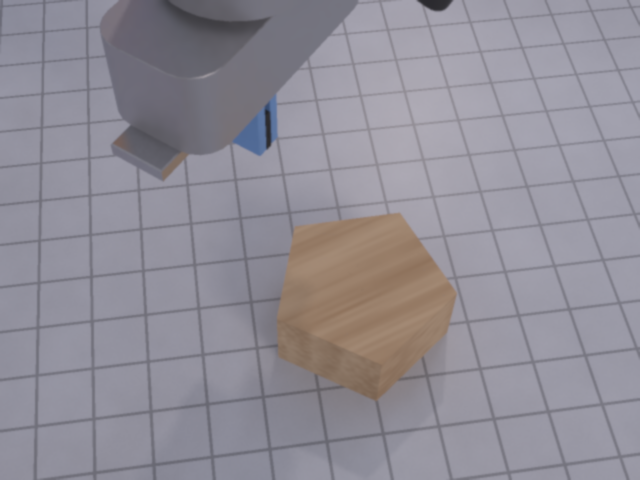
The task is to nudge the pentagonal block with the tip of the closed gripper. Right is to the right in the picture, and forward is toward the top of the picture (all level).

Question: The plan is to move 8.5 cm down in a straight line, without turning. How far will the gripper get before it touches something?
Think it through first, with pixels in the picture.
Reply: Path of the gripper's tip: (249, 138) to (257, 253)
Height above the table: 8.0 cm to -0.6 cm
After 8.1 cm, a finger hits the table at (271, 258).
Answer: About 8.1 cm
